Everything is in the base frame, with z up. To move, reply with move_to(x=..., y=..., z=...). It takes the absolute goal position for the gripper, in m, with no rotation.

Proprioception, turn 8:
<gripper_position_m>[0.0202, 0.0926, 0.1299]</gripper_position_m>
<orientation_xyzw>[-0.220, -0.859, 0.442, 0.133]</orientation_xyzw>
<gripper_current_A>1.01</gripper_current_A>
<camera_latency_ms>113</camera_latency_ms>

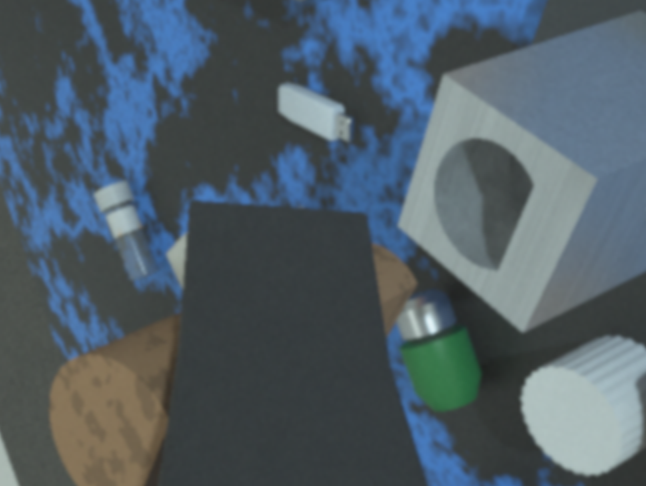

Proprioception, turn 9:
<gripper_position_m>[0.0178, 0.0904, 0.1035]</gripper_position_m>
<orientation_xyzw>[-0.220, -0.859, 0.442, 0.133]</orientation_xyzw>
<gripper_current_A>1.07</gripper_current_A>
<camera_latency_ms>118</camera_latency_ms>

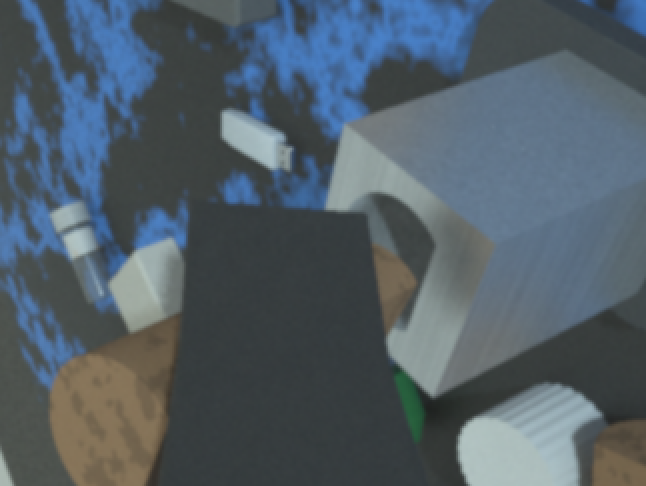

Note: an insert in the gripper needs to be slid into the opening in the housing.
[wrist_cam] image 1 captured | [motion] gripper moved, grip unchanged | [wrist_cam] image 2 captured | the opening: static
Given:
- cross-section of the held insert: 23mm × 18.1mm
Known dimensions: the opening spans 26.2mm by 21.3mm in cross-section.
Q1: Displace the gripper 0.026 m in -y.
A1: move_to(x=0.0178, y=0.0644, z=0.1035)
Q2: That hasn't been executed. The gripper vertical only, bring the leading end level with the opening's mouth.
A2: move_to(x=0.0178, y=0.0904, z=0.0927)
